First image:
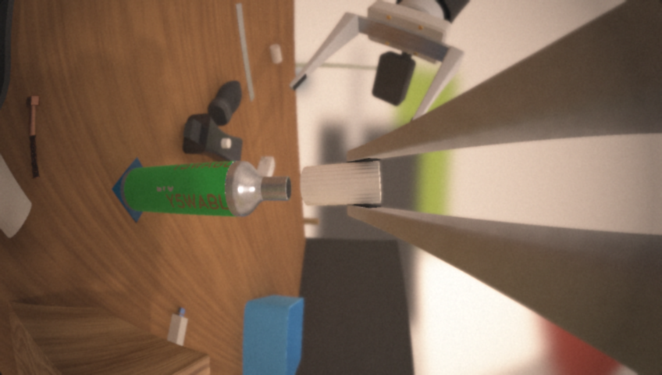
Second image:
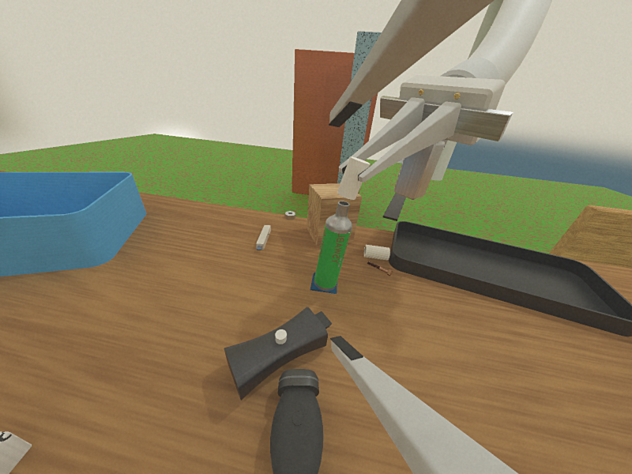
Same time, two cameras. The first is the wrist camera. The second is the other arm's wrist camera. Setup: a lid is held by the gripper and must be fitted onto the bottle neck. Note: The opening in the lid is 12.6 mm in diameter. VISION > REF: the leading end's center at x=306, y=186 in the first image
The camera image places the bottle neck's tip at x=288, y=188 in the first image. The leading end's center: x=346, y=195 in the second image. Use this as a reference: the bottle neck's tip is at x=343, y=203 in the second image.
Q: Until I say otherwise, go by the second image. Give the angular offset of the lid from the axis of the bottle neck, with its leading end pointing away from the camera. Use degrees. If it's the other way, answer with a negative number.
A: -6
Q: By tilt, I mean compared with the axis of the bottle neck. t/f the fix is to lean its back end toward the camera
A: true
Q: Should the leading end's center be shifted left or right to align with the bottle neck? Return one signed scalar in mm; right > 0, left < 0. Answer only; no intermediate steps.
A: -0.4
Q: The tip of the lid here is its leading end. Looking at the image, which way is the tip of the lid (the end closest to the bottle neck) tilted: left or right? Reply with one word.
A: left
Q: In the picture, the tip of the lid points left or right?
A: left
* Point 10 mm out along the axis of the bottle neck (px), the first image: x=311, y=188
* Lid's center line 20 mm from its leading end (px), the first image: x=353, y=183
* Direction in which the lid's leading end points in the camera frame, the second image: [-0.30, 0.84, 0.45]
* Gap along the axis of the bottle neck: 7.9 mm
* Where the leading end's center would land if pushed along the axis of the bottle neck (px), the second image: x=344, y=203
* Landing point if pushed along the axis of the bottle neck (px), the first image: x=289, y=186
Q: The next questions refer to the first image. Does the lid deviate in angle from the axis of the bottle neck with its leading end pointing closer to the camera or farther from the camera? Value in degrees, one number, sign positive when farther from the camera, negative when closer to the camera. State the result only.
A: 9
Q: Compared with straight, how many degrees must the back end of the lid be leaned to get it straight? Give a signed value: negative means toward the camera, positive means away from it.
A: +9°
